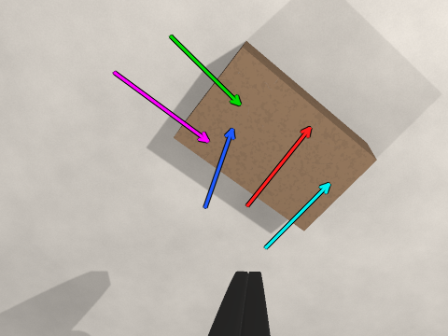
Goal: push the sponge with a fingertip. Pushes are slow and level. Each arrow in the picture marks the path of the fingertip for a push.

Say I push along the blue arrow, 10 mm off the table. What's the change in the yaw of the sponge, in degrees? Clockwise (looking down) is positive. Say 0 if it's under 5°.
26
